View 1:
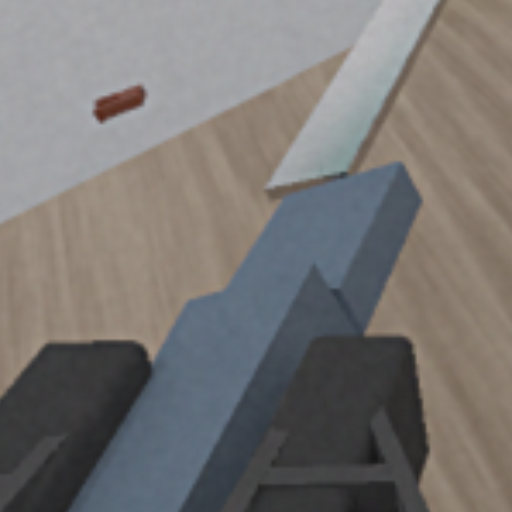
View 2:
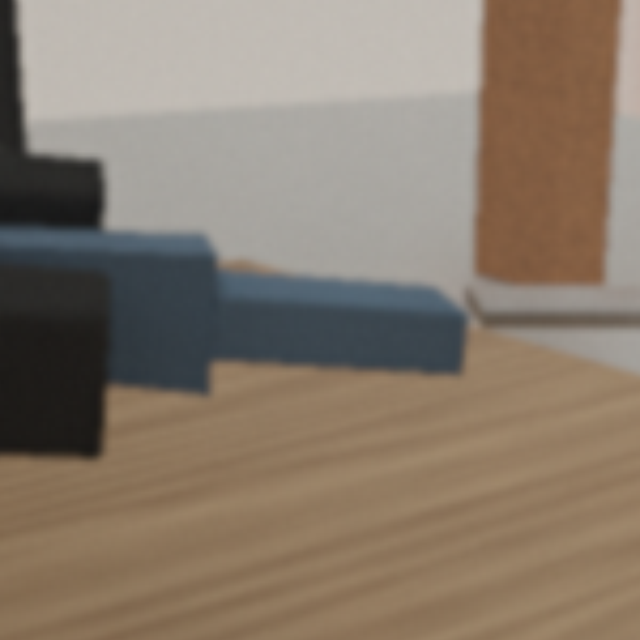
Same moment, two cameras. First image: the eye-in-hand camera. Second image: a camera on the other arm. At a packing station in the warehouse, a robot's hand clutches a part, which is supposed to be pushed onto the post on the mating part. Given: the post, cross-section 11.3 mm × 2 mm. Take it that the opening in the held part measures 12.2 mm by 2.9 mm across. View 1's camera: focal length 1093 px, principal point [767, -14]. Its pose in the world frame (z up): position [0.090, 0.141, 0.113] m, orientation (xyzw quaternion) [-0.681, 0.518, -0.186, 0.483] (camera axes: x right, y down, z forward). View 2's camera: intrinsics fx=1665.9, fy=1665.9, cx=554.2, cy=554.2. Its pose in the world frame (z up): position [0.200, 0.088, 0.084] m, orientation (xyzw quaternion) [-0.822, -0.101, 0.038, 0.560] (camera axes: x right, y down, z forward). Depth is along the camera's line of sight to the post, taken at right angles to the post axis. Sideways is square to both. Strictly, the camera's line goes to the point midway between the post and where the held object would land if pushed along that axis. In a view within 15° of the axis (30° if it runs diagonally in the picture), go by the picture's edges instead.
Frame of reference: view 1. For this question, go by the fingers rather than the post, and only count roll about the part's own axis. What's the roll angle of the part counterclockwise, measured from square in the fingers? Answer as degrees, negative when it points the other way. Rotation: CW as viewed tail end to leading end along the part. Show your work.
Across its leading end, its midline runs from [342, 176] to [366, 218]
Square in the fingers, that would run from [350, 175] to [358, 220]
So it's rolled about 18° counterclockwise
Answer: 18
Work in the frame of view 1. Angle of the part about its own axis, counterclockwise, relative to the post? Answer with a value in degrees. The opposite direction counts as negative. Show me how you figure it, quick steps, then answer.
Across its leading end, its midline runs from [342, 176] to [366, 218]
Matched to the post, that would run from [344, 176] to [364, 219]
So it's rolled about 3° counterclockwise
Answer: 3
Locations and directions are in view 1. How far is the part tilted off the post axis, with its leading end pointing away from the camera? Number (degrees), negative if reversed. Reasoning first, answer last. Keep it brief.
If it were straight, the part would be seen about 44° from end-on
It's seen about 38° from end-on
Its tail end leans 44 - 38 = 6° closer to the camera, so its leading end points farther from the camera
Answer: 6
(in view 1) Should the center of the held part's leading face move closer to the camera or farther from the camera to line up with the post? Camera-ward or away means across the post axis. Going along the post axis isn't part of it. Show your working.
View 1: leading end at [354, 198], post at [308, 186]
View 2: leading end at [449, 329], post at [473, 306]
Let g be the gap along the axis, d the offset away from view 1's camera, and s the offset to the right in view 1
s ≈ 5.5 mm
In view 1 it looks -1.0 mm out along the axis: 0.7 g + 0.72 d - 0.02 s = -1.0
In view 2 it looks 2.5 mm out along the axis: 0.99 g + 0.14 d - 0.08 s = 2.5
Solving: g = 3.6 mm, d = -4.8 mm
Answer: farther
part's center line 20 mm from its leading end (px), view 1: [296, 305]
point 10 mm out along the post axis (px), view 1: [277, 240]
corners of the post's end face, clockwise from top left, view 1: [263, 188], [346, 171], [353, 183], [271, 201]
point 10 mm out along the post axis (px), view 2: [379, 306]
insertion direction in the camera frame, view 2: [0.98, -0.03, 0.21]
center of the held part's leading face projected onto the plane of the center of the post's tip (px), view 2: [485, 329]
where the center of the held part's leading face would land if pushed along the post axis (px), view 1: [364, 178]
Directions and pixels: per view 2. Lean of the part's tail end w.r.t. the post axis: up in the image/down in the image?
up
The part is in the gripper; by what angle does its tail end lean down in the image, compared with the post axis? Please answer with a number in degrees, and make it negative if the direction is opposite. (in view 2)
-4
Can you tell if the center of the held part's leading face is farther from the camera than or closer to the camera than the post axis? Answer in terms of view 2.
closer
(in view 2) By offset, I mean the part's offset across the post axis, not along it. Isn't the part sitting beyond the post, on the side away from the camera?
No
